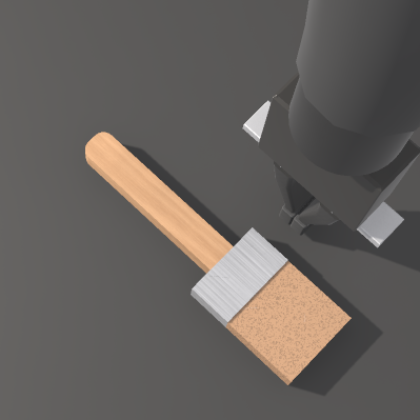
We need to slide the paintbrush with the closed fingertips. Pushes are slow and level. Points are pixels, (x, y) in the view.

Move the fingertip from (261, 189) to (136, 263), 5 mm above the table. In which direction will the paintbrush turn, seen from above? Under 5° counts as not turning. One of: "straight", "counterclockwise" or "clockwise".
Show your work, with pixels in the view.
In the view, it goes mostly left.
The center of mass is at (225, 265).
The push's line passes above the center of mass.
Pushing left, above the center of mass, turns it counterclockwise.
Answer: counterclockwise
